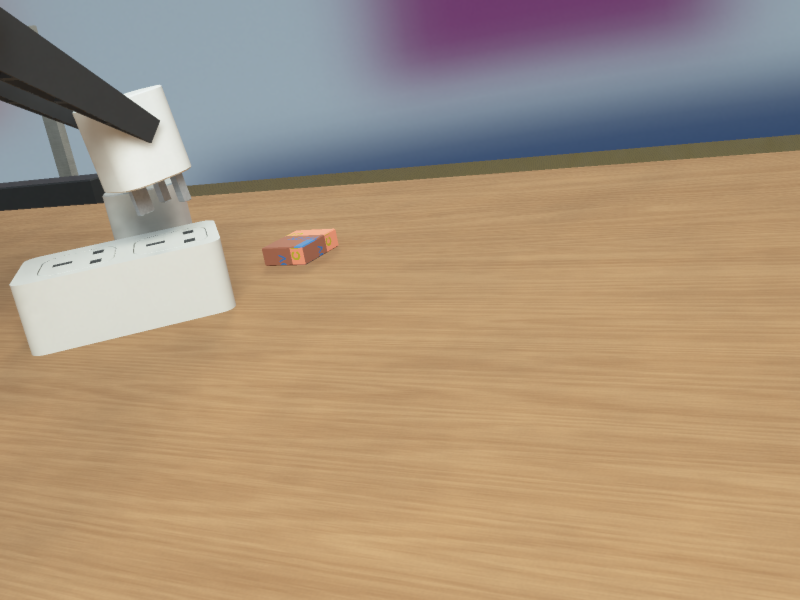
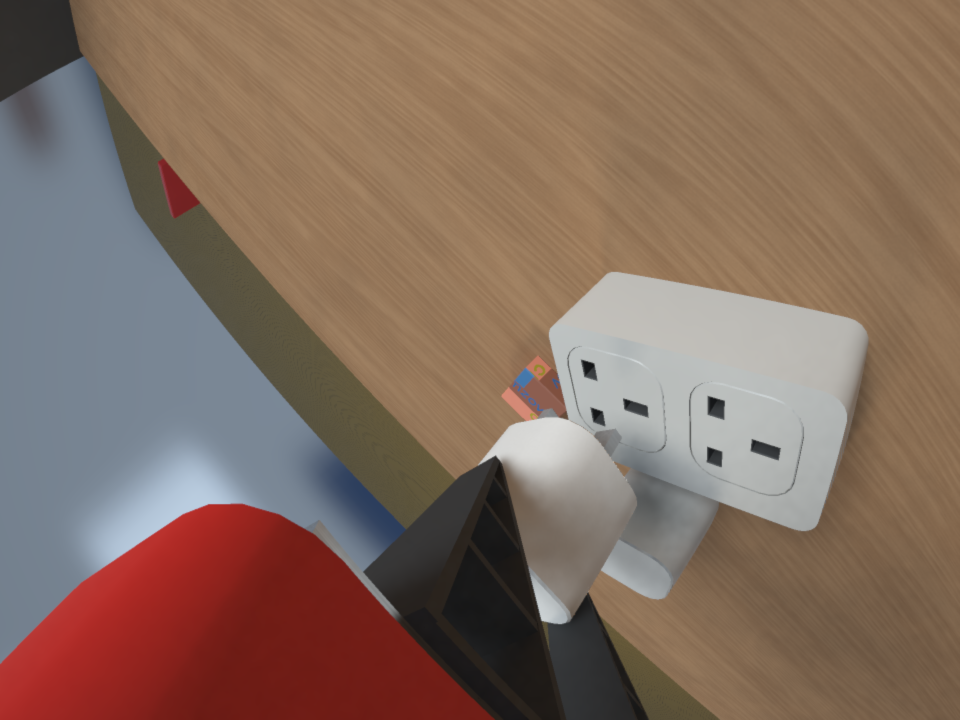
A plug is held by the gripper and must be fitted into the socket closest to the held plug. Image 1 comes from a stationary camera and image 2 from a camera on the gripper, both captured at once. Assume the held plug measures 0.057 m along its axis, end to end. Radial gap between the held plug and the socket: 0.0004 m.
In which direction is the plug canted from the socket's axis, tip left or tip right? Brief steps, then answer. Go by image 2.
Tip at (592, 436)
30 mm back along its center line: (546, 505)
If it were straight, that would be at (536, 502)
The difference has a component of 9.6 px right
At about 3.37 px/mm, that's 9.6 / 3.37 = 2.8 mm
Its tail end leans asin(2.8 / 30) = 5° that way, so its tip points left
So: left
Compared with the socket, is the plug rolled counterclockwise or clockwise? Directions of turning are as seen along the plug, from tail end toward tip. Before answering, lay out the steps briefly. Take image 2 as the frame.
Across its tip, its midline runs from (568, 403) to (614, 466)
Matched to the socket, that would run from (586, 404) to (597, 465)
So it's rolled about 27° counterclockwise
So: counterclockwise
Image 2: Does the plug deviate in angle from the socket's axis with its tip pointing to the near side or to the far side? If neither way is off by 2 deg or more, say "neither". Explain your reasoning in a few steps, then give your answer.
Tip at (592, 436)
30 mm back along its center line: (546, 505)
If it were straight, that would be at (536, 502)
The difference has a component of 2.8 px to the near side
At about 1.33 px/mm, that's 2.8 / 1.33 = 2.1 mm
Its tail end leans asin(2.1 / 30) = 4° that way, so its tip points to the far side
So: far side
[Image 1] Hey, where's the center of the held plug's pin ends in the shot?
(159, 207)
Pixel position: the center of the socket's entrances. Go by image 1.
(170, 240)
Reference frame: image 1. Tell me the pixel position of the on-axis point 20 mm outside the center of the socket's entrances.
(160, 202)
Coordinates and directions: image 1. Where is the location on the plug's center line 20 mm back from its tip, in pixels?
(144, 170)
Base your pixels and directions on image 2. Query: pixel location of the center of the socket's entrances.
(616, 401)
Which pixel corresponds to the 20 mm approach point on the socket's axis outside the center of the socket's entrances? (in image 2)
(584, 440)
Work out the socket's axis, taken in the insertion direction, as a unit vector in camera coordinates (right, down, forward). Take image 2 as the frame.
[0.65, -0.58, 0.49]
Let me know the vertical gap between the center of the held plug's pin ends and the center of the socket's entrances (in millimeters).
17.3
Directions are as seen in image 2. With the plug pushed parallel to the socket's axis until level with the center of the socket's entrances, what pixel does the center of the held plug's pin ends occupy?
(619, 402)
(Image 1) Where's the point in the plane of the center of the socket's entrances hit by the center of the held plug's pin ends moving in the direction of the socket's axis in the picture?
(168, 240)
